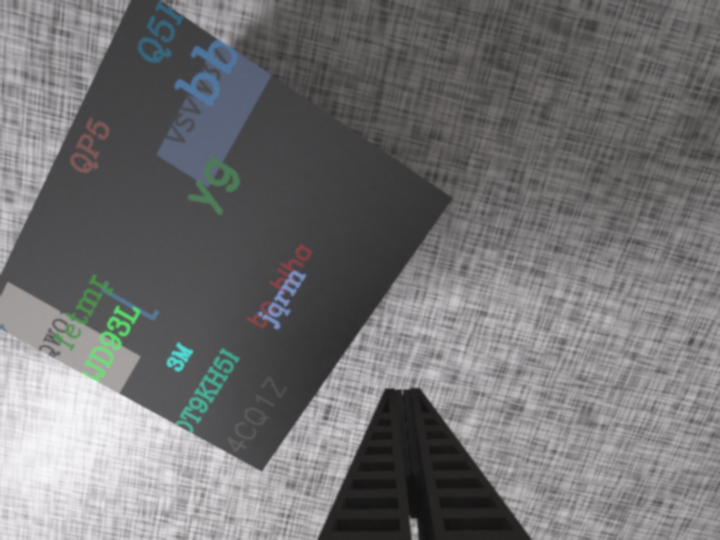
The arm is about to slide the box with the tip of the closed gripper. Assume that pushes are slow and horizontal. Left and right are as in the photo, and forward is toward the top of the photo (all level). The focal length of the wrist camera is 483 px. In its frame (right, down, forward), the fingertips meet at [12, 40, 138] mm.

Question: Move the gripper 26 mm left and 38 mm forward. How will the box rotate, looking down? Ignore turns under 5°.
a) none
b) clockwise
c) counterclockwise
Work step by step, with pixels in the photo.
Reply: The push goes from [401, 409] to [305, 282].
In the photo, it goes mostly up.
The center of mass is at [243, 233]. Projected to the push's height, it's at [227, 245].
The push's line passes right of the center of mass.
Pushing up, right of the center of mass, turns it counterclockwise.
Answer: c

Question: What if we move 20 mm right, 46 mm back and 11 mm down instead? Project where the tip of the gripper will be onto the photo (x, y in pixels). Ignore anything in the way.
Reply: [455, 516]

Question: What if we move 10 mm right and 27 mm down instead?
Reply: [425, 366]

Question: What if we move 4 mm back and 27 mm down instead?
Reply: [395, 377]
